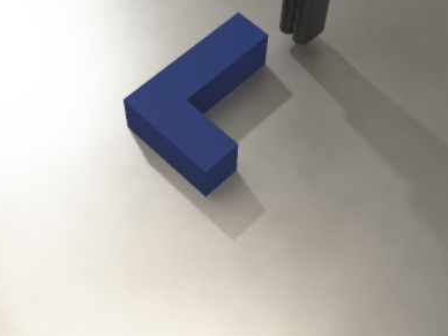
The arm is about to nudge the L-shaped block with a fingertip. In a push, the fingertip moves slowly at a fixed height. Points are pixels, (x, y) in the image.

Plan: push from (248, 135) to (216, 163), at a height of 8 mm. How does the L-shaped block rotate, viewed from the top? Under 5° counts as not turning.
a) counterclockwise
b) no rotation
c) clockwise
c
